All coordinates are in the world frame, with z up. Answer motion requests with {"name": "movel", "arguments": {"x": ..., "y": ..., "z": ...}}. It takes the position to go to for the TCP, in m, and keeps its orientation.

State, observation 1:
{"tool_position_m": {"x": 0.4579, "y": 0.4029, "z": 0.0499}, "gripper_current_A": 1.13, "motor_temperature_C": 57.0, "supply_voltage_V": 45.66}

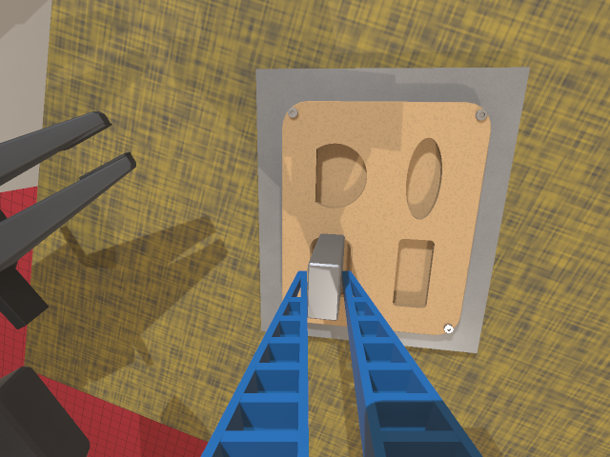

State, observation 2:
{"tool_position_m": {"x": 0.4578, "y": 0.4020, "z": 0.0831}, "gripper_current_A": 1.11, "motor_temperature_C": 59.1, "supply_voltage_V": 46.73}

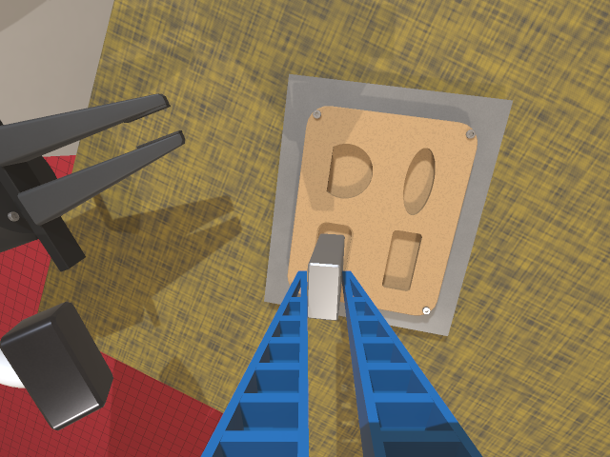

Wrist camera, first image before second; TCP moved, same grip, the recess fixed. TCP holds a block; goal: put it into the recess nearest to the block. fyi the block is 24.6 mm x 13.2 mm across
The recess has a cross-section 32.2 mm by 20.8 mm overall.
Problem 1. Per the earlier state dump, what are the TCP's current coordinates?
{"x": 0.4578, "y": 0.4020, "z": 0.0831}

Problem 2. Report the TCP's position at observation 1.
{"x": 0.4579, "y": 0.4029, "z": 0.0499}
